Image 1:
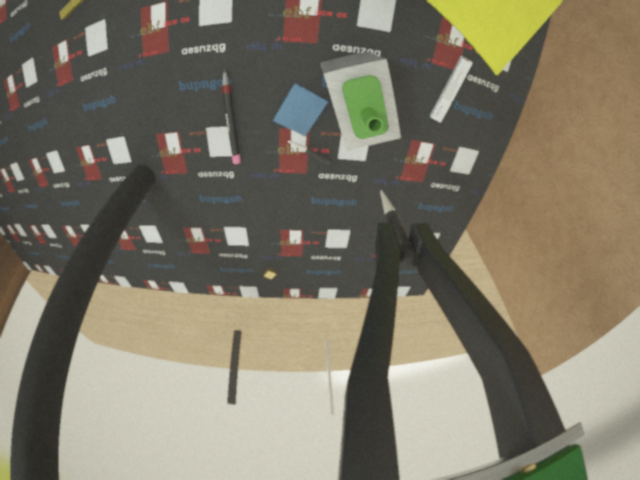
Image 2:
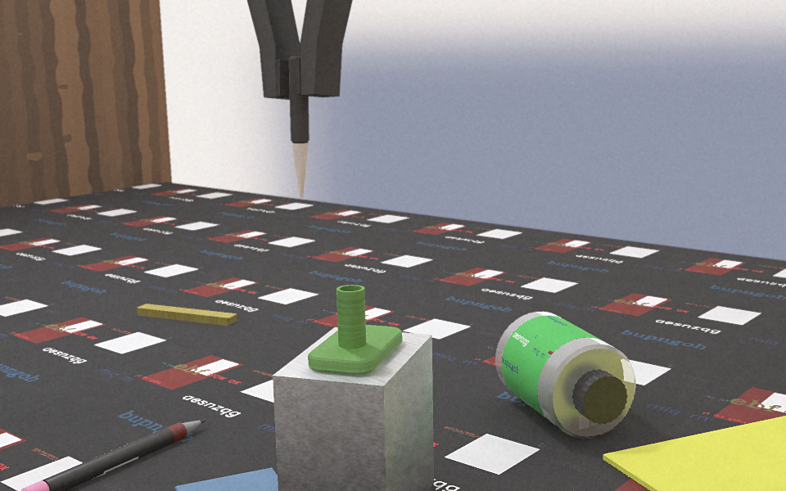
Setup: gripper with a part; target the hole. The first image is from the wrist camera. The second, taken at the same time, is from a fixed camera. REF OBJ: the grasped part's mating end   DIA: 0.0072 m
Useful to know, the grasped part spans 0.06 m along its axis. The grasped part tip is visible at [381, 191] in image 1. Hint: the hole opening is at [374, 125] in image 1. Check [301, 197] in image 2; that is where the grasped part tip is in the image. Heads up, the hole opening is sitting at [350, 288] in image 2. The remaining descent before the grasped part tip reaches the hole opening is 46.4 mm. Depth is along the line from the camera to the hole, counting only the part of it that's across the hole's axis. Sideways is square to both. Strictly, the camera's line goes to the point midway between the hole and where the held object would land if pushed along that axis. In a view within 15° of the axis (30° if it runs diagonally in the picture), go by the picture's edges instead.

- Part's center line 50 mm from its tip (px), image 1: [403, 246]
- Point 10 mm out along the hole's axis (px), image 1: [377, 129]
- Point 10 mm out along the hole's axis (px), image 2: [349, 267]
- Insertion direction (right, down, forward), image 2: [0.02, 0.98, 0.21]
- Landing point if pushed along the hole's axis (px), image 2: [305, 302]
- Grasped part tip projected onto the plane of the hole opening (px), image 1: [368, 158]
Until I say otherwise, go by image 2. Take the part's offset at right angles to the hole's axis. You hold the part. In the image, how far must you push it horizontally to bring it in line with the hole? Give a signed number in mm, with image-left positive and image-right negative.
-20 mm
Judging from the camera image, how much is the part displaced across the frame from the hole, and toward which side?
20 mm toward the left
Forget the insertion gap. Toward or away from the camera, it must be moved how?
Away from the camera
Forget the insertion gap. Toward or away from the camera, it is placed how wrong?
Too much toward the camera
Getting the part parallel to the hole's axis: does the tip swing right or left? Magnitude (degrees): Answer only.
Right, 1°
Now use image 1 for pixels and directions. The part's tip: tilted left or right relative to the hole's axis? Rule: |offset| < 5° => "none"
none
